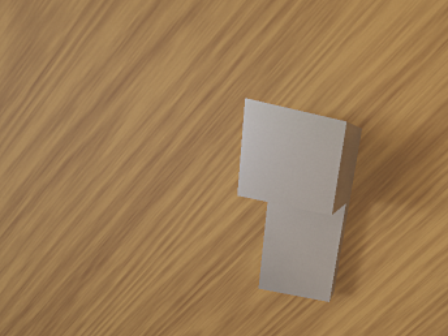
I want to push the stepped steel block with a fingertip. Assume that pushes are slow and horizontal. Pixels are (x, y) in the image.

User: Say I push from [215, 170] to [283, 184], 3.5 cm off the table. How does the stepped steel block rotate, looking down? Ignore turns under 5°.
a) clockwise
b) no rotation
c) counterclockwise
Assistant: b
